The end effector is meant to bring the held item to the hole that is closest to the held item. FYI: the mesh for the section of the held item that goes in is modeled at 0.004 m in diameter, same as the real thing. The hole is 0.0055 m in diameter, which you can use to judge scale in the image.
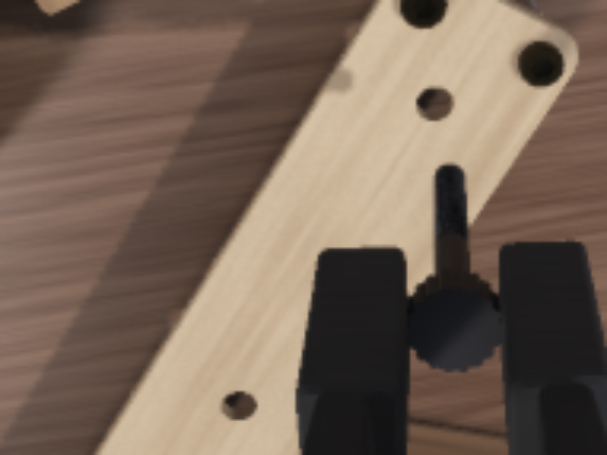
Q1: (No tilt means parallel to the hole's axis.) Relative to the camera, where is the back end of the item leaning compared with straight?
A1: Toward the camera

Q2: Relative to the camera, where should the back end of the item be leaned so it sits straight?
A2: Away from the camera

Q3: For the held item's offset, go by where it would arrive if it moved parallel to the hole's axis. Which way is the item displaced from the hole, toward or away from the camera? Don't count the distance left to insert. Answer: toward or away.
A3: toward

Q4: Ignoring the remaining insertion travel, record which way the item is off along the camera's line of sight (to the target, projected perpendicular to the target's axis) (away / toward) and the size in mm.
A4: Toward, 1.6 mm

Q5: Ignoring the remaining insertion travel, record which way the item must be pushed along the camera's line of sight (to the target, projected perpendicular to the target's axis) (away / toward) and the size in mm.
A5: Away, 1.6 mm

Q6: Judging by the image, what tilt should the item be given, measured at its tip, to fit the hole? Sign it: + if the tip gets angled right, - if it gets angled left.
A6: -4.2°

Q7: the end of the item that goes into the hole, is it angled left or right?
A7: right

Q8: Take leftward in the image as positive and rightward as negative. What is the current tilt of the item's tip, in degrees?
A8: -4.2°
